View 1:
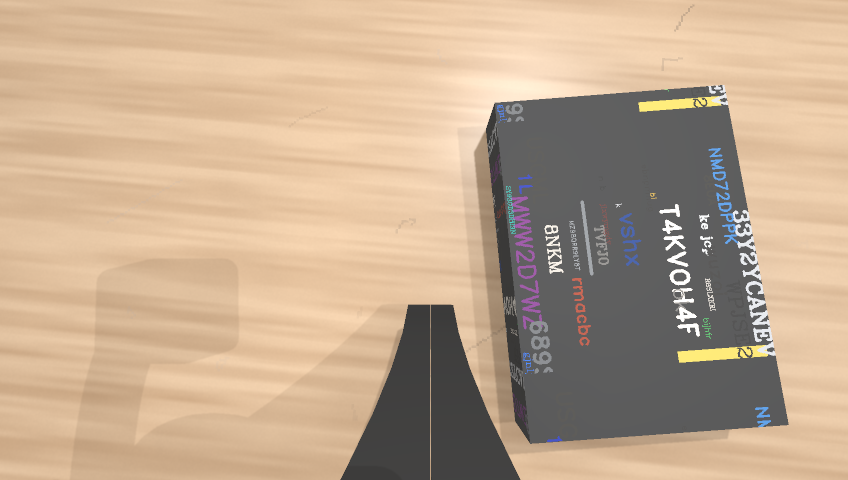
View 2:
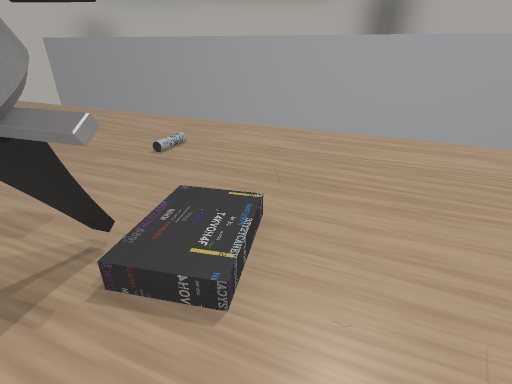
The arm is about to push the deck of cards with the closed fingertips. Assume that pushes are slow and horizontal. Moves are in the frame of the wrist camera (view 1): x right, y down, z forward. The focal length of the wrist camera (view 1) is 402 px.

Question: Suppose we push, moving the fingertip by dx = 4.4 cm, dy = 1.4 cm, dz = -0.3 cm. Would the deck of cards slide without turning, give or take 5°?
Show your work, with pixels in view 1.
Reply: The push goes from [430, 313] to [594, 366].
In view 1, it goes mostly right.
The center of mass is at [617, 257]. Projected to the push's height, it's at [624, 255].
The push's line passes below the center of mass.
Pushing right, below the center of mass, turns it counterclockwise.
Answer: No

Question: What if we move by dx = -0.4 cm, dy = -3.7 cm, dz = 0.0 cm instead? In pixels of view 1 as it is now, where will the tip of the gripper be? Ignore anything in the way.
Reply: [414, 179]

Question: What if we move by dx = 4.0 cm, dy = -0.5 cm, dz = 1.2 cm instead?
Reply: [562, 290]

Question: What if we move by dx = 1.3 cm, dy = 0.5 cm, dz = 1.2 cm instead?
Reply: [471, 321]
